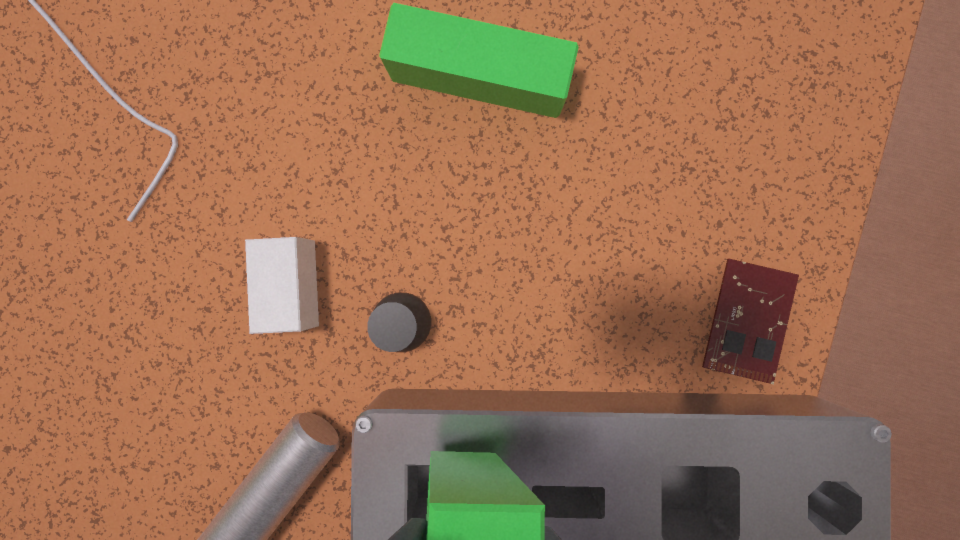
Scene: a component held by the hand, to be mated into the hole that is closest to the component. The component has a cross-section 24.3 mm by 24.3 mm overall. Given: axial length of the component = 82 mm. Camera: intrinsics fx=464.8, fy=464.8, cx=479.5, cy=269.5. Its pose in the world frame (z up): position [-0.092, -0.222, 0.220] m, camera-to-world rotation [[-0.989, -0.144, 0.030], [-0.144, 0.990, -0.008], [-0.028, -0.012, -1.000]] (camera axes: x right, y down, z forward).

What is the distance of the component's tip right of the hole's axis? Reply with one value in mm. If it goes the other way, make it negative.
8
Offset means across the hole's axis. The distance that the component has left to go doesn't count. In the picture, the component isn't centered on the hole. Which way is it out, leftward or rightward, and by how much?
Rightward, 8 mm
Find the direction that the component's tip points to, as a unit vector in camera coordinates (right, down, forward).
[-0.10, 0.24, 0.97]
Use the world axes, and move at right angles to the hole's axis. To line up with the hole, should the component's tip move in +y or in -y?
+y
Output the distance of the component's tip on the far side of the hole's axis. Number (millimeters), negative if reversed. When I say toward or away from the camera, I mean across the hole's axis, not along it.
-12
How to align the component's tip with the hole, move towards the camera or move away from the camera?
Away
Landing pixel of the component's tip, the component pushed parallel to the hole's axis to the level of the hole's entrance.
(463, 473)
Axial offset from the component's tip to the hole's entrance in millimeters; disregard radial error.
12 mm
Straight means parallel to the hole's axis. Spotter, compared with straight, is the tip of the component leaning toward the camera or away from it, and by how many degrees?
Away from the camera, 14.5°
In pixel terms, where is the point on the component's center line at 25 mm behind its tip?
(466, 502)
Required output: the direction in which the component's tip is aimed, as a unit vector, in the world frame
[0.09, 0.25, -0.96]
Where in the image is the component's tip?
(461, 486)
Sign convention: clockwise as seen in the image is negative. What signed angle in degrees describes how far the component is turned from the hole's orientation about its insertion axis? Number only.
-2.3
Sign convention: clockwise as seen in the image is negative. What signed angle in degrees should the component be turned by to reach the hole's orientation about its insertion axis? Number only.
2.3
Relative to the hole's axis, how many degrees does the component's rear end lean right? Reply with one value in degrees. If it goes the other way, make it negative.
4.6
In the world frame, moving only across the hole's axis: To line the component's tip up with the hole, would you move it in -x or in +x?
+x
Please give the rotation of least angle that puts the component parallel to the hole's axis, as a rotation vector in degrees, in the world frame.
[-14, 5, 0]
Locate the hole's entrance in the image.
(438, 499)
